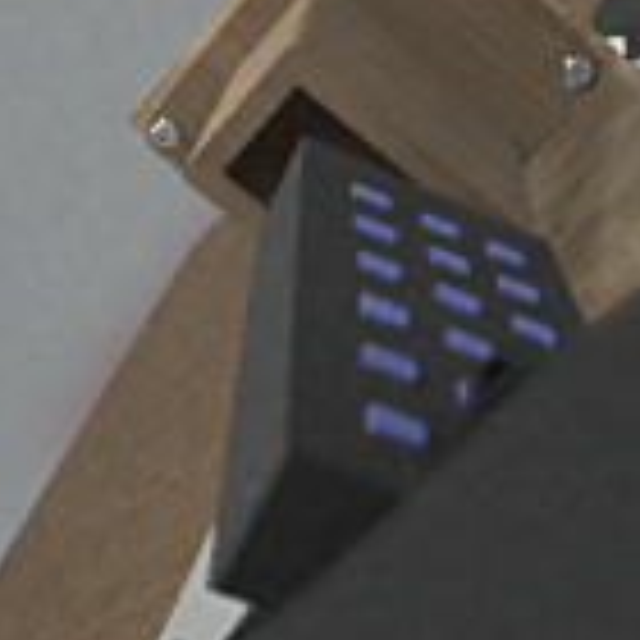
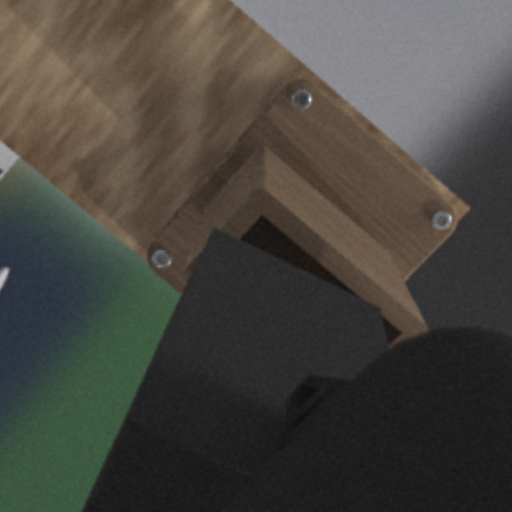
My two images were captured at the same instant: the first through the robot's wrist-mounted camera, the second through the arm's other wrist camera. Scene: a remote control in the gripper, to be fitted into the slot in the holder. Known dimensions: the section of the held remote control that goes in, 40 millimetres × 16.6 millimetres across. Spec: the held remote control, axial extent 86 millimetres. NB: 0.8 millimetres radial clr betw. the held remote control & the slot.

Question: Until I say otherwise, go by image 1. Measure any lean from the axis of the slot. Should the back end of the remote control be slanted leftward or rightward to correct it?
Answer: It should be slanted leftward.
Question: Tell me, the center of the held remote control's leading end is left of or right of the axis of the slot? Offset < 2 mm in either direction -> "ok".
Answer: Right
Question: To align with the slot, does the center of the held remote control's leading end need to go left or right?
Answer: Left
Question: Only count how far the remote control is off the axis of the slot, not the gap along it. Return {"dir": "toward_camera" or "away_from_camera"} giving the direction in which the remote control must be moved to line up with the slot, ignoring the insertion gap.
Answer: {"dir": "toward_camera"}
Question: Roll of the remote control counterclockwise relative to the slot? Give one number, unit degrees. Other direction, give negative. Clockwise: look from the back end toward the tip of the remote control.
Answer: 15
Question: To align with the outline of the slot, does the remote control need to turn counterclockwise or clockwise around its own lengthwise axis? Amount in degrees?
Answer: Clockwise, 15°
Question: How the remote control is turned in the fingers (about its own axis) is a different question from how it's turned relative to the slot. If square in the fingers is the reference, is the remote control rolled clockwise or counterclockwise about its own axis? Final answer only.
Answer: Counterclockwise
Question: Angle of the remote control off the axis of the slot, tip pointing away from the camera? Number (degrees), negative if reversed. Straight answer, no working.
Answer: 1
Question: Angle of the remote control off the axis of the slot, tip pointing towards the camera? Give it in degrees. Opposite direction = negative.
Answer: -1
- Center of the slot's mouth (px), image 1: (365, 215)
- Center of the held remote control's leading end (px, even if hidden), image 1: (403, 236)
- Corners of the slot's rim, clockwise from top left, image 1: (297, 83), (508, 256), (429, 337), (220, 173)
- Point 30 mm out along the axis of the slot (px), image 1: (359, 298)
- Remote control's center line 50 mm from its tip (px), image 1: (430, 397)
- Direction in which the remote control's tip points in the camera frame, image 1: [0.00, -0.26, 0.97]
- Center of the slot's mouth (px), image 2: (305, 303)
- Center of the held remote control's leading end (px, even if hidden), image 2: (280, 298)
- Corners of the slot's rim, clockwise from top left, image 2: (262, 214), (402, 332), (346, 387), (208, 273)
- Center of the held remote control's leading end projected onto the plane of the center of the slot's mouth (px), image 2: (279, 293)
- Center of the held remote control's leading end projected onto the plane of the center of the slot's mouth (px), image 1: (403, 228)
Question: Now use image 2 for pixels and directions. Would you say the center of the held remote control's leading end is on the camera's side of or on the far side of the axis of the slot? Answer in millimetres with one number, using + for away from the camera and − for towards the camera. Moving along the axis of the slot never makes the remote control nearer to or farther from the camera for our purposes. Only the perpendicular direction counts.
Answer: -2.7
